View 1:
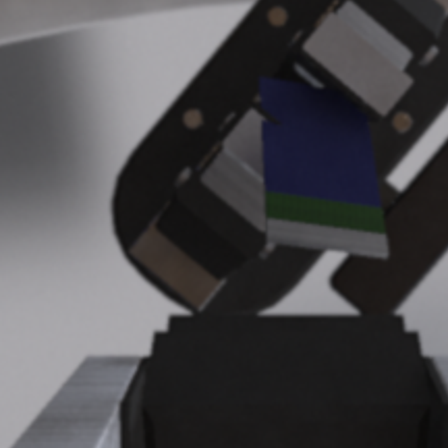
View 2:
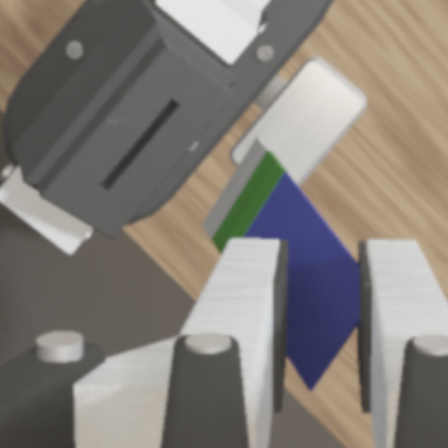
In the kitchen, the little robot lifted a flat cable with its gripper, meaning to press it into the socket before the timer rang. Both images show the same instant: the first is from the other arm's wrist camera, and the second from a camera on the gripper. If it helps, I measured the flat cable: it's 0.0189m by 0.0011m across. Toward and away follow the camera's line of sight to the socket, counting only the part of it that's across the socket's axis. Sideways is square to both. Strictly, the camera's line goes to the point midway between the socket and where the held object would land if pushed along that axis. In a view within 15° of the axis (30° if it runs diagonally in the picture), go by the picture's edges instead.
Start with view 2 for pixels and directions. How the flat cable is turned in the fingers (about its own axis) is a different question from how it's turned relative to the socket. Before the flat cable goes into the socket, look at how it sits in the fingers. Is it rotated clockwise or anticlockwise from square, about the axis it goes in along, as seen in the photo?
It's rotated clockwise from square.
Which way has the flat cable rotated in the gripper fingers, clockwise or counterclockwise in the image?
Clockwise
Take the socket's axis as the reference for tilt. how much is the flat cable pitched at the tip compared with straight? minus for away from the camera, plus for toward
+14°
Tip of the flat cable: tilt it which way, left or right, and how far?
3° to the right
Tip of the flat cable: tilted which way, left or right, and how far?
3° to the left
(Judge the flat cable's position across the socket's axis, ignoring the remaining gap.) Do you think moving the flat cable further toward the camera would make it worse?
No
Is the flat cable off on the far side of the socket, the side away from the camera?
Yes
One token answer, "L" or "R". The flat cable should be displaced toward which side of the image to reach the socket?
L
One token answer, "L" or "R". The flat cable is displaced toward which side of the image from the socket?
R
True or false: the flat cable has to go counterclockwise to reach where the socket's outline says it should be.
False.
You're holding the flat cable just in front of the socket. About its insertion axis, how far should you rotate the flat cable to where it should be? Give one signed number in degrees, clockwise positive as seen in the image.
+13°
